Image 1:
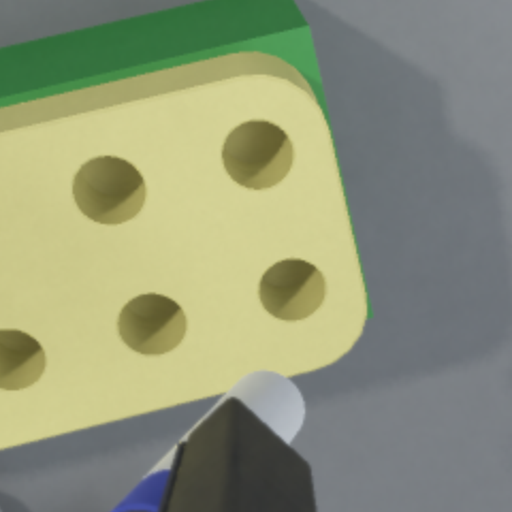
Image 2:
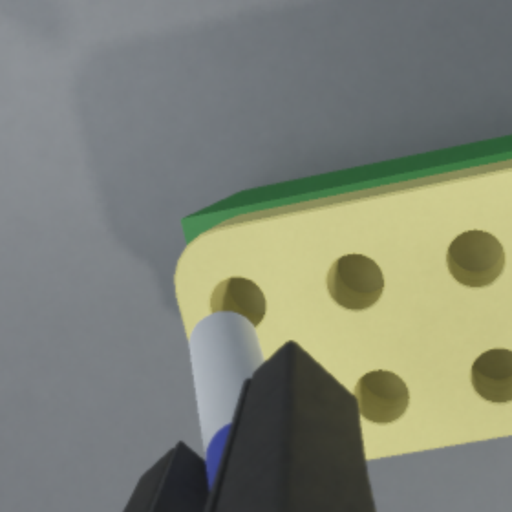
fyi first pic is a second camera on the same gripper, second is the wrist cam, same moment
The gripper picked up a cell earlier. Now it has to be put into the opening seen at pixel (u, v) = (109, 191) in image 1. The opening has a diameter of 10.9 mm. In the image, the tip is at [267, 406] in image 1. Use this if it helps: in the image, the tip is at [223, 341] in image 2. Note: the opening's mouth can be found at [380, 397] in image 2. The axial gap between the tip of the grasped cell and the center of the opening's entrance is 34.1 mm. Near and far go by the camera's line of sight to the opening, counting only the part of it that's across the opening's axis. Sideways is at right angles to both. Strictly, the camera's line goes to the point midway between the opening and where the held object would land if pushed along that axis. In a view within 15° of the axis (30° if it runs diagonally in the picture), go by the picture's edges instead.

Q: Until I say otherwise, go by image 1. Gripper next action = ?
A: Swing the cell's rear end 20° right and 8° away from the camera, pivoting on its tip. Move the cell 0.0221 m left and 0.0191 m toward the camera. Then push it straight in.
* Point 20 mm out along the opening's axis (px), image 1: [101, 236]
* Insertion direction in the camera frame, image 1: [-0.16, -0.41, 0.90]
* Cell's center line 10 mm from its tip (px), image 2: [229, 368]
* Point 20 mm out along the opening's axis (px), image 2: [368, 434]
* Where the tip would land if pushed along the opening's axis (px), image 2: [270, 293]
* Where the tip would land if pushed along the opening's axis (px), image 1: [252, 306]
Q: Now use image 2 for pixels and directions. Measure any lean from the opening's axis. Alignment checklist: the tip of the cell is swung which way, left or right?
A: left
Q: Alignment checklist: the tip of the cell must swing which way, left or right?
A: right
